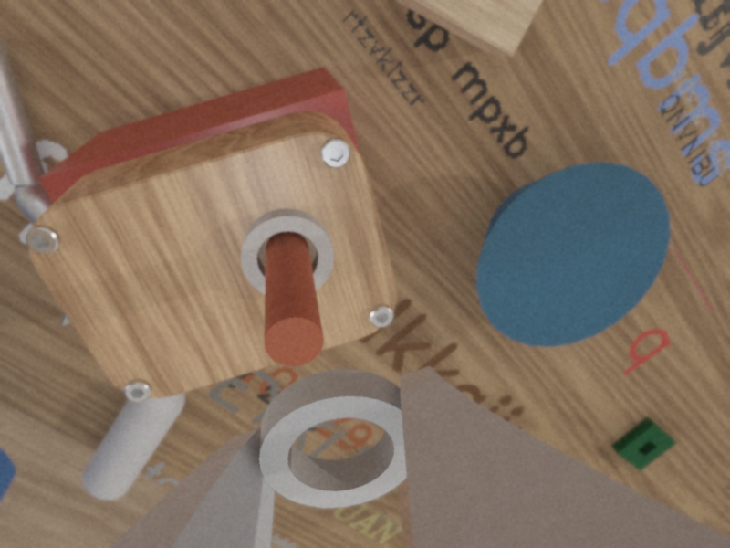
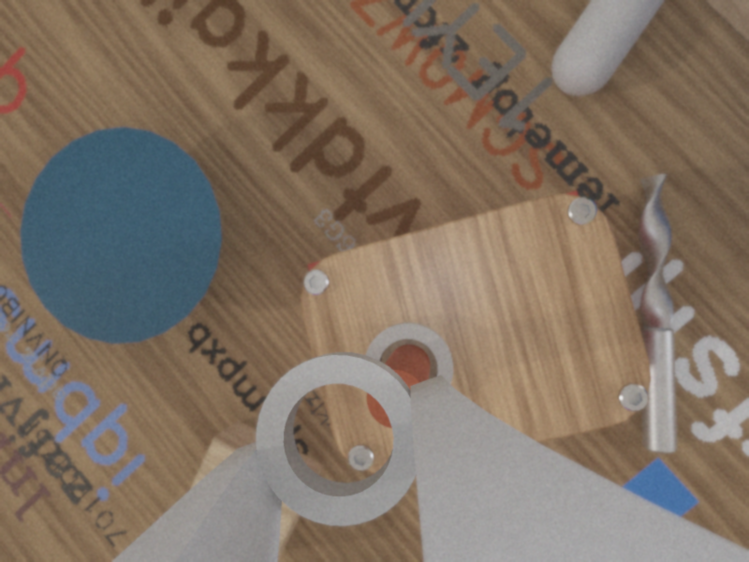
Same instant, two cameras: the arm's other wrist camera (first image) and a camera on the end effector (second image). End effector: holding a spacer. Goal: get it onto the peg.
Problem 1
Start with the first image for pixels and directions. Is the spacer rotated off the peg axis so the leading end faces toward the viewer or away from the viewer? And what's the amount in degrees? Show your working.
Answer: Leading end at (338,425)
10 mm back along its center line: (345,493)
If it were straight, that would be at (348,490)
The difference has a component of 2.9 px away from the viewer
At about 6.04 px/mm, that's 2.9 / 6.04 = 0.5 mm
Its tail end leans asin(0.5 / 10) = 3° that way, so its leading end points toward the viewer
Answer: 3° toward
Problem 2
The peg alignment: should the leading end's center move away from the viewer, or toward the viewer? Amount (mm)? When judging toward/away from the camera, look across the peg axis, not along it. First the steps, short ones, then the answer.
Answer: The first image: leading end at (338,425), peg at (294,342)
The second image: leading end at (344,430), peg at (395,399)
Let g be the gap along the axis, d the offset away from the first image's camera, and s the offset to the right in the first image
s ≈ 4.8 mm
In the first image it looks 11.2 mm out along the axis: 0.58 g + 0.82 d - 0.04 s = 11.2
In the second image it looks 6.0 mm out along the axis: 0.23 g - 0.88 d + 0.41 s = 6.0
Solving: g = 19.1 mm, d = 0.4 mm
Answer: 0.4 mm toward
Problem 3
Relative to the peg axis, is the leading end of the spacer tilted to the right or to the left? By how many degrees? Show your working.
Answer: Leading end at (338,425)
10 mm back along its center line: (345,493)
If it were straight, that would be at (348,490)
The difference has a component of 3.4 px to the left
At about 8.91 px/mm, that's 3.4 / 8.91 = 0.4 mm
Its tail end leans asin(0.4 / 10) = 2° that way, so its leading end points to the right
Answer: 2° right
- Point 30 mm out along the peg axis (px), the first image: (306,501)
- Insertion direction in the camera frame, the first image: [-0.17, -0.46, 0.87]
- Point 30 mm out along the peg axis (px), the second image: (370,463)
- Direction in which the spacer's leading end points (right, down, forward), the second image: [0.09, 0.05, 0.99]
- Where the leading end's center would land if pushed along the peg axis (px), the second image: (366,397)
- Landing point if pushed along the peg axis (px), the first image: (324,341)
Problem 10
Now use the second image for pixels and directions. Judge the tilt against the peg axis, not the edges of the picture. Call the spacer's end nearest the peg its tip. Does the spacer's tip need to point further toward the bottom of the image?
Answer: No
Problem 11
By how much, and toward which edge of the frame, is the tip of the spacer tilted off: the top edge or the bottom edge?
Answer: 3° toward the bottom edge
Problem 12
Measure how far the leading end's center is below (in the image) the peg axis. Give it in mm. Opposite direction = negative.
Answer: -0.2
